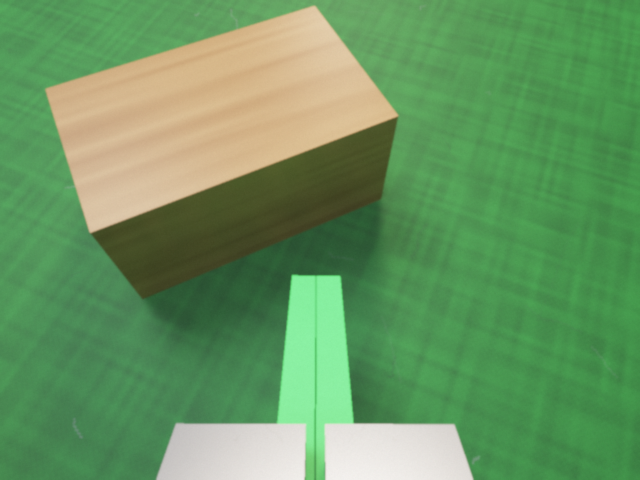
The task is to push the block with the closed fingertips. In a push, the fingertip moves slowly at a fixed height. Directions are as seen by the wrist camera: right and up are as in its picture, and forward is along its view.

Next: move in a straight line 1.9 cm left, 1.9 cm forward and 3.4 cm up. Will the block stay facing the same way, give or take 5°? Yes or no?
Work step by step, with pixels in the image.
The push goes from (315, 315) to (243, 171).
In the image, it goes mostly up.
The center of mass is at (230, 149).
The push's line passes through the center of mass.
Pushing up, through the center of mass, slides it with almost no turn.
Answer: Yes
